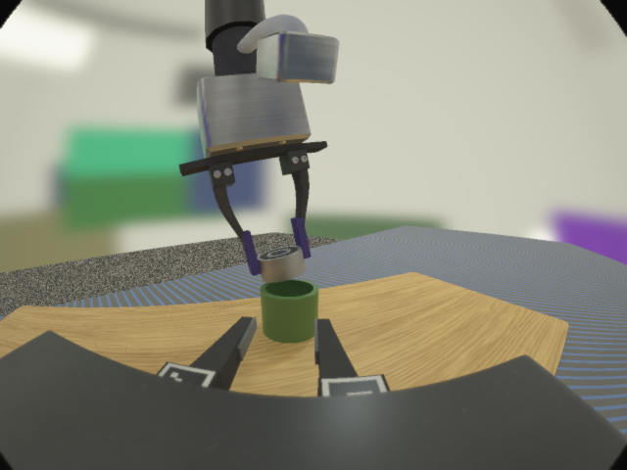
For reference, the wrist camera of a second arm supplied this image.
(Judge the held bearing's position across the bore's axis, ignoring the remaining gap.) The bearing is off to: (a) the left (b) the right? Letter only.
a
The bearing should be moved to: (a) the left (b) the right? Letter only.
b
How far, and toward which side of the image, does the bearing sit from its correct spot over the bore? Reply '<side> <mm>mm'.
left 4mm
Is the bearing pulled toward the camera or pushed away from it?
pushed
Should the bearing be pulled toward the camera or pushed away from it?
pulled
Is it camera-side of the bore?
No.
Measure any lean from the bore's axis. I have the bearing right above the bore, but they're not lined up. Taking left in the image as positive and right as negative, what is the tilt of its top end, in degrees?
13°
